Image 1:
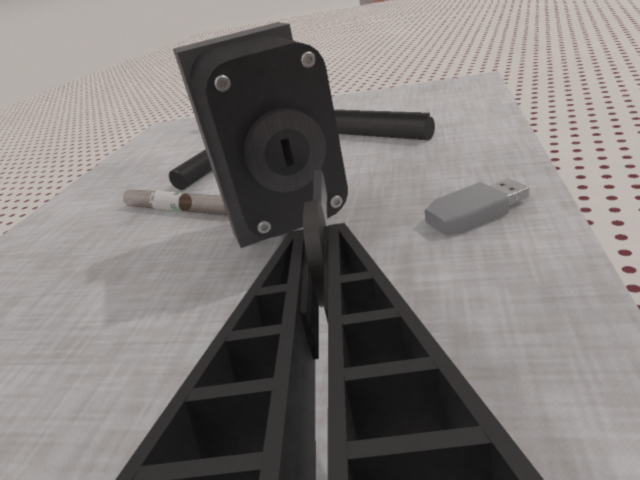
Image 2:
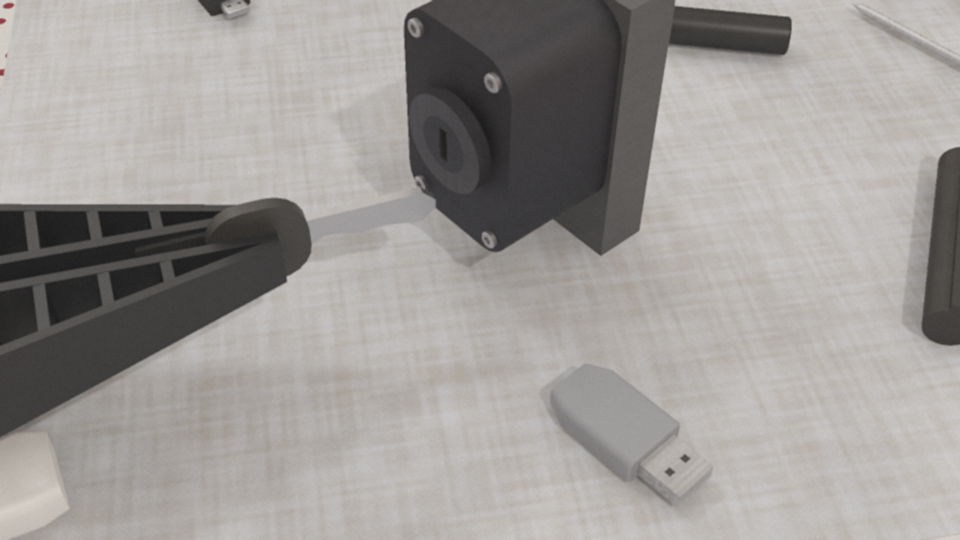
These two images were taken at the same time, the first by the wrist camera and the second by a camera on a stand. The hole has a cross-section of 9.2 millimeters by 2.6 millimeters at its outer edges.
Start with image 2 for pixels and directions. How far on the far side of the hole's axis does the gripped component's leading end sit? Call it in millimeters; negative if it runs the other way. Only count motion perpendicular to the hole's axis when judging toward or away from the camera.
+2.3
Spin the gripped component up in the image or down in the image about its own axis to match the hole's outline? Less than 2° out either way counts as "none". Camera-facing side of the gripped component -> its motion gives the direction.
none
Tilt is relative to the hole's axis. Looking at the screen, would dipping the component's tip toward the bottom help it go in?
No
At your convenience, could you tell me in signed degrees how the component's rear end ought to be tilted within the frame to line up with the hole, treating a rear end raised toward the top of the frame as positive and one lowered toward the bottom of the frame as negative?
-15°
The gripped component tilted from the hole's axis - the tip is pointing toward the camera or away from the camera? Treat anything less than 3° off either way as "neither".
Toward
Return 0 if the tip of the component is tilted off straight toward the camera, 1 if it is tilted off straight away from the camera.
0
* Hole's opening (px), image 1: [287, 152]
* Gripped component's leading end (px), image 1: [320, 179]
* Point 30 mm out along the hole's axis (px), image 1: [322, 183]
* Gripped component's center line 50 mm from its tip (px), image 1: [320, 273]
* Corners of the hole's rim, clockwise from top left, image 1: [280, 140], [288, 137], [294, 165], [286, 167]
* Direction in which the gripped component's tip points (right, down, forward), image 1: [0.00, -0.52, 0.85]
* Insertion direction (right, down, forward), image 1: [-0.36, -0.42, 0.84]
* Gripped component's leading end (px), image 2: [434, 200]
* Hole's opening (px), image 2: [443, 144]
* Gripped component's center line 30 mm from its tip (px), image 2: [309, 230]
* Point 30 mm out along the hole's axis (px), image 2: [339, 201]
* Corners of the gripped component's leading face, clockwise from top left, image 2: [432, 193], [435, 199], [435, 207], [432, 201]
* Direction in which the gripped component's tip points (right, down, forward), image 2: [0.94, -0.25, 0.23]
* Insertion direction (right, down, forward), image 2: [0.76, -0.47, 0.46]
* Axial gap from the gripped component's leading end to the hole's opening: 8.2 mm
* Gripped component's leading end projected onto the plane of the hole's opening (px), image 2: [460, 185]
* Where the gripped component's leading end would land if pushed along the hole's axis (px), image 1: [311, 171]
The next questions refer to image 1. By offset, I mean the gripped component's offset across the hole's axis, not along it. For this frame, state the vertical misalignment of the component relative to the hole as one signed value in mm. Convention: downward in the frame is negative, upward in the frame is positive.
-7.0 mm
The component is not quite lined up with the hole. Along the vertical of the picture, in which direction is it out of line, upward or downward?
Downward
